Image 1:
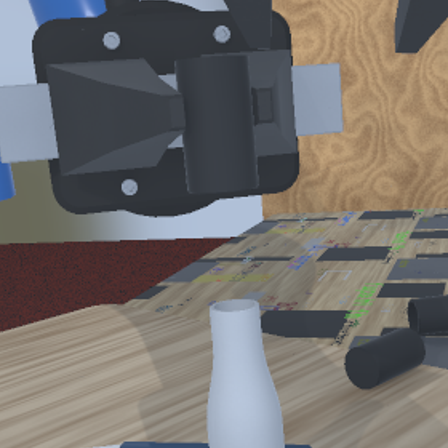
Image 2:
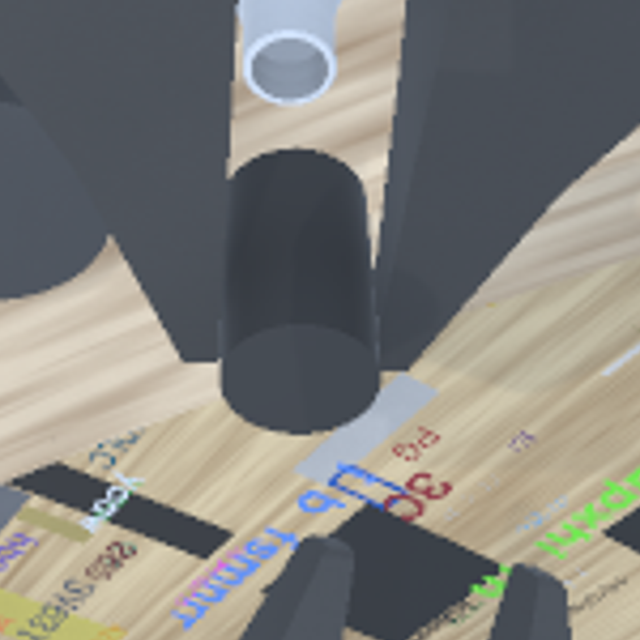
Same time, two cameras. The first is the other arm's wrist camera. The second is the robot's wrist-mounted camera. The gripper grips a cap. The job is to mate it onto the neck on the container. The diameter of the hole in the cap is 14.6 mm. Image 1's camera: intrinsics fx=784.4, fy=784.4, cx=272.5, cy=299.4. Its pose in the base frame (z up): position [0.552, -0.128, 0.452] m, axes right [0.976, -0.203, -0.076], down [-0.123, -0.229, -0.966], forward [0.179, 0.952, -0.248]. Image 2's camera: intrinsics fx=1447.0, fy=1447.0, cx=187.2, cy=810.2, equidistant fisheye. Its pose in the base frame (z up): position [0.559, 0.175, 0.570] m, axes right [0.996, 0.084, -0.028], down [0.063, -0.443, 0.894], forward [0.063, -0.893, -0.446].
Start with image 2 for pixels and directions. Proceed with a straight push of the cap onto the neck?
Yes. It's lined up and straight, so guide it straight on.
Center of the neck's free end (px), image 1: (234, 305)
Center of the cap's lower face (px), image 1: (223, 189)
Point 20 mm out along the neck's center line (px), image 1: (226, 226)
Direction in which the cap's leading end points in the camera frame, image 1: [0.08, 0.97, 0.25]
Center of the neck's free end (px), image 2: (289, 69)
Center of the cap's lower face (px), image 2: (294, 202)
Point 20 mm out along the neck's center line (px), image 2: (293, 156)
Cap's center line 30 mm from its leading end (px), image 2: (300, 378)
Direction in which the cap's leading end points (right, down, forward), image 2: [0.03, -0.89, 0.45]
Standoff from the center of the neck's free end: 29.3 mm
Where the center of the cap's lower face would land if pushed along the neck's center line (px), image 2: (289, 69)
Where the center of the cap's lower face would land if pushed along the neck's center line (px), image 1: (234, 305)
